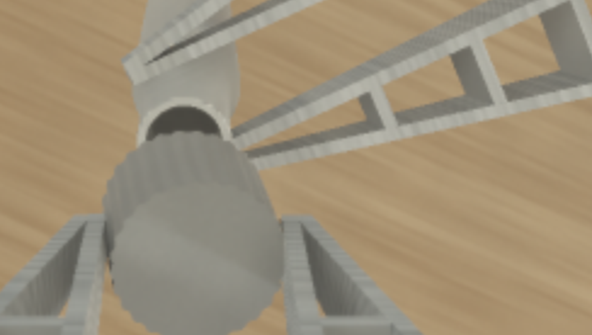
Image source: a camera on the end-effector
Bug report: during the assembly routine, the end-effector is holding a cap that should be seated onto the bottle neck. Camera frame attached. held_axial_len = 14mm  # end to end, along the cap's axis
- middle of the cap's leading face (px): (184, 207)
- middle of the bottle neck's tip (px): (184, 143)
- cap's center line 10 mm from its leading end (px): (194, 246)
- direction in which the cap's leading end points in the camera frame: [-0.17, -0.36, 0.92]
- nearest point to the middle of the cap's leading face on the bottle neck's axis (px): (182, 192)
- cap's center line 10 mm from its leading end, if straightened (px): (183, 235)
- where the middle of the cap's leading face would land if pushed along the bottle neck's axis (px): (185, 156)
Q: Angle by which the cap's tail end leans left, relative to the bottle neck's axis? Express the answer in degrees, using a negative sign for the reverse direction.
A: -7
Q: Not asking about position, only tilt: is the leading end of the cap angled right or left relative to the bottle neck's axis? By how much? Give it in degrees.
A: left, 7°
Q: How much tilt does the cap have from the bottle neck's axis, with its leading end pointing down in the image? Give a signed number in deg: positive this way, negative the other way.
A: -7
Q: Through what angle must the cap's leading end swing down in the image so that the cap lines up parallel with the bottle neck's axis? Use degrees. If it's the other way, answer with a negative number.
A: 7
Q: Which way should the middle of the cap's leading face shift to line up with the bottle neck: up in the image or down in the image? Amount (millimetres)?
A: up, 1.7 mm
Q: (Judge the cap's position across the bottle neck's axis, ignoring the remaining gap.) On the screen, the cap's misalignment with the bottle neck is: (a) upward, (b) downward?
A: (b) downward
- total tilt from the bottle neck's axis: 10°
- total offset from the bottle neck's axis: 1.7 mm
